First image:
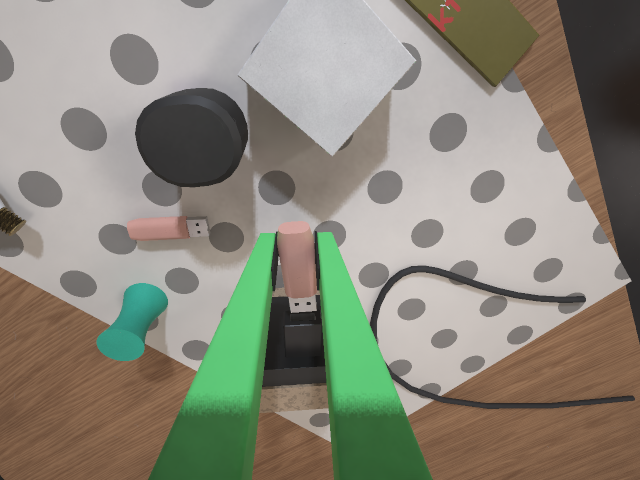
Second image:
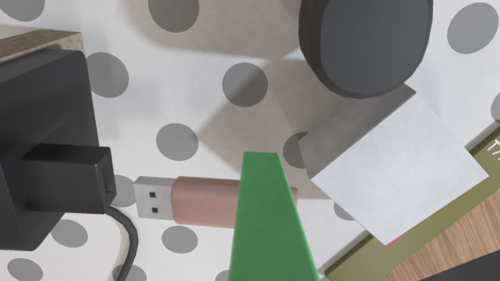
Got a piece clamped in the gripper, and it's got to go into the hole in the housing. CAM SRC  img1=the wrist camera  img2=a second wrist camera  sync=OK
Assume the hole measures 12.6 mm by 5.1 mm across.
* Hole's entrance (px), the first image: [302, 317]
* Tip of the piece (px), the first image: [303, 308]
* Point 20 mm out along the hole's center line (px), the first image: [302, 284]
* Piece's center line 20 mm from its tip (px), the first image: [299, 277]
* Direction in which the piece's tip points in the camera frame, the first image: [0.05, 0.78, 0.62]
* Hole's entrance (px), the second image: [107, 180]
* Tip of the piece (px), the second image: [138, 196]
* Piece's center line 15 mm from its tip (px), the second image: [187, 200]
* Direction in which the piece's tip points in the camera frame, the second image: [-0.99, -0.05, 0.14]
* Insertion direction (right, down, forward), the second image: [-1.00, -0.05, -0.02]
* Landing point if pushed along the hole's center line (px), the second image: [98, 194]
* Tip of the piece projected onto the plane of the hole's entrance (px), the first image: [303, 327]
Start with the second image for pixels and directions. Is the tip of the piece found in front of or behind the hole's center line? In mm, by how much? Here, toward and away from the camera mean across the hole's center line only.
5.6 mm in front
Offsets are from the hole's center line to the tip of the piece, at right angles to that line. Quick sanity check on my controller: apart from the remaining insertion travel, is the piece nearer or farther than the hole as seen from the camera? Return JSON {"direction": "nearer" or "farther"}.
{"direction": "nearer"}
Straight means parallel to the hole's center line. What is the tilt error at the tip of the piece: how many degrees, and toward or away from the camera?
9.5° away from the camera
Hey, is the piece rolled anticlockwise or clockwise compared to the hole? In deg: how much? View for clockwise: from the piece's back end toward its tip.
2.1° clockwise
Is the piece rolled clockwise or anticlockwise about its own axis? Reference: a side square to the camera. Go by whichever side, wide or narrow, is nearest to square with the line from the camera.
Anticlockwise
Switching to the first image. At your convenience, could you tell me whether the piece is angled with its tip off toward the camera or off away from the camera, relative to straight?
Away
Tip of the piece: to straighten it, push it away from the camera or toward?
Toward
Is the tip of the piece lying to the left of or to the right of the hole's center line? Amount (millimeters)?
0.6 mm right
